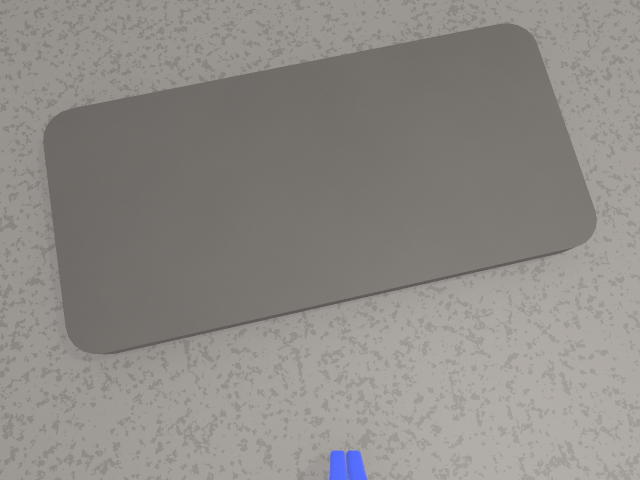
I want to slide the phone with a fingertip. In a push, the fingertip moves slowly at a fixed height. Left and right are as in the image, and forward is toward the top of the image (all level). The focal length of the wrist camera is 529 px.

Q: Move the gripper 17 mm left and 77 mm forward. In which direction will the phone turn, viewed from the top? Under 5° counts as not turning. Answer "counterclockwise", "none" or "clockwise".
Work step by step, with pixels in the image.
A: The push goes from (345, 462) to (287, 201).
In the image, it goes mostly up.
The center of mass is at (316, 181).
The push's line passes left of the center of mass.
Pushing up, left of the center of mass, turns it clockwise.
Answer: clockwise

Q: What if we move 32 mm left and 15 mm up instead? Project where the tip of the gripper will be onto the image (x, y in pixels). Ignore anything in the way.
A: (222, 474)
